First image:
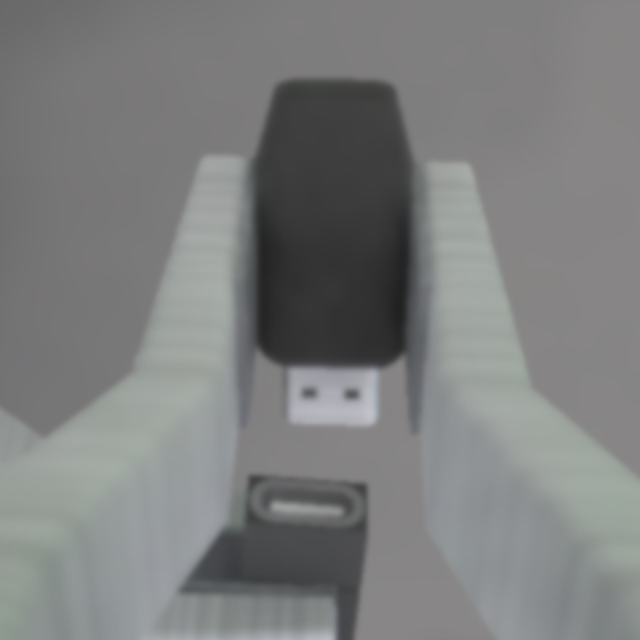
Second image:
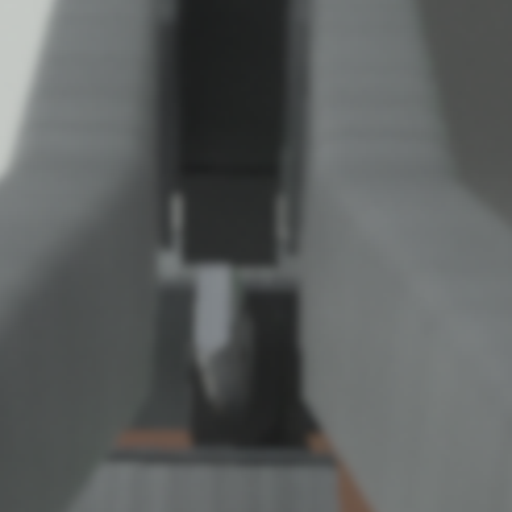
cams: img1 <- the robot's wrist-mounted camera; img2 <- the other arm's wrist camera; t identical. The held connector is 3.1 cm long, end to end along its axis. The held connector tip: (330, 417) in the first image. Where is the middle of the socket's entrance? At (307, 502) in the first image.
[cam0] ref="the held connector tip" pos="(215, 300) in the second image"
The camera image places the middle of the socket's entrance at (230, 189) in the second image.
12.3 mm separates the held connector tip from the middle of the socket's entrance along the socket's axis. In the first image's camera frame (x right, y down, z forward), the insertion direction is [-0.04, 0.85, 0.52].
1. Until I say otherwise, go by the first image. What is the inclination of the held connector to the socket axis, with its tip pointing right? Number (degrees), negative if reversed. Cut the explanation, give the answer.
4.0
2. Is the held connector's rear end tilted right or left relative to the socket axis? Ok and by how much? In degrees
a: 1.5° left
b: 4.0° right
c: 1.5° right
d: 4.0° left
d
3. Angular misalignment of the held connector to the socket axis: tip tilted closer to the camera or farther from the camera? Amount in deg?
Closer, 10.6°
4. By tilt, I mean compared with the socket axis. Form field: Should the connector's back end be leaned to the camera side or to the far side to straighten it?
The back end should be leaned 10.6° to the camera side.
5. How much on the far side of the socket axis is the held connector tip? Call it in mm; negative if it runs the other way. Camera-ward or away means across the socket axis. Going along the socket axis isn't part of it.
-1
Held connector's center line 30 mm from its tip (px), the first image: (335, 98)
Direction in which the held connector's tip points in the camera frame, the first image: [0.01, 0.94, 0.35]
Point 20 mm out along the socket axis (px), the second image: (227, 389)
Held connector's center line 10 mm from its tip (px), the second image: (241, 399)
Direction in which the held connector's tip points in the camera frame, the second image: [-0.19, -0.82, -0.54]
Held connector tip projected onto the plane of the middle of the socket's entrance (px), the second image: (216, 172)
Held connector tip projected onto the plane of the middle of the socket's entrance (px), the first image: (320, 511)
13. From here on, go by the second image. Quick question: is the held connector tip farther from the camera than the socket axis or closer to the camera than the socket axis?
Farther
